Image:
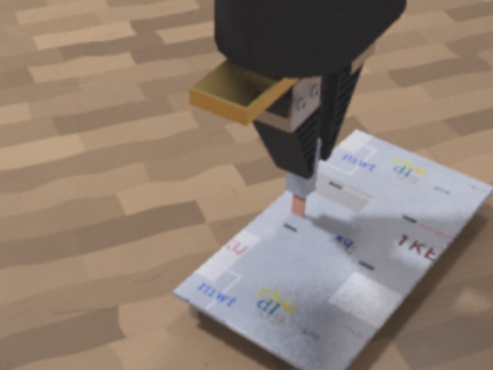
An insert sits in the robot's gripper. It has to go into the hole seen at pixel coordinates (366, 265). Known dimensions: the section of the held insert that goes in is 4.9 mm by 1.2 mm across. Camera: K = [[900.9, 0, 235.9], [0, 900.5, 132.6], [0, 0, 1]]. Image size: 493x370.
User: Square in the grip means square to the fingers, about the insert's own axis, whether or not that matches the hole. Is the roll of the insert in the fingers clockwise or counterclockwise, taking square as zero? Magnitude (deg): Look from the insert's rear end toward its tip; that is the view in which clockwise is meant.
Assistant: Can't tell exactly from this view: probably between 20 degrees clockwise and 18 degrees counterclockwise. I'd look again from closer, or from another side.
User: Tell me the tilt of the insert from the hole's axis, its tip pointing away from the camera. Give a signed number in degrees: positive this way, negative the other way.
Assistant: -2
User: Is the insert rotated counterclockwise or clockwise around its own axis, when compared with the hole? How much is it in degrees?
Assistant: Hard to tell from this view: probably between 17 degrees clockwise and 22 degrees counterclockwise. I'd look again from closer, or from another side.
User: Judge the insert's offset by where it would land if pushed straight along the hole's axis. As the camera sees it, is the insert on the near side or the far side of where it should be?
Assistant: the far side
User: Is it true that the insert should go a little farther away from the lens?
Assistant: No
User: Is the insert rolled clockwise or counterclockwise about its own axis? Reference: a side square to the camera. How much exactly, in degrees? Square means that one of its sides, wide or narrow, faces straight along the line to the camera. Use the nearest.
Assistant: Unclear from this view: probably between 46 degrees clockwise and 8 degrees clockwise. A closer look or another angle would help.
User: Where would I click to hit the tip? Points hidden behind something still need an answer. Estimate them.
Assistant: [297, 213]
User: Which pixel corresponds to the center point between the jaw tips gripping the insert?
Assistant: [303, 161]
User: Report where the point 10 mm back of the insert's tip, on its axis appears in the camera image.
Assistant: [300, 191]
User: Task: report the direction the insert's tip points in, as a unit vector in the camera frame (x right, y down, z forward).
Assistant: [-0.04, 0.84, 0.55]
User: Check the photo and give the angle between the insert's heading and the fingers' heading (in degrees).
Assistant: 4
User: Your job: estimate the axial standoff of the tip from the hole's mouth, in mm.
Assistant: 0.2
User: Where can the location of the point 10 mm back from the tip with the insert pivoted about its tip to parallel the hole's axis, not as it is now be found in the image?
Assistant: [299, 192]
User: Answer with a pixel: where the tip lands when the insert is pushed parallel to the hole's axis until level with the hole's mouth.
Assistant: [297, 214]
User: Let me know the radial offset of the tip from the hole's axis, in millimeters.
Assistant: 33.4
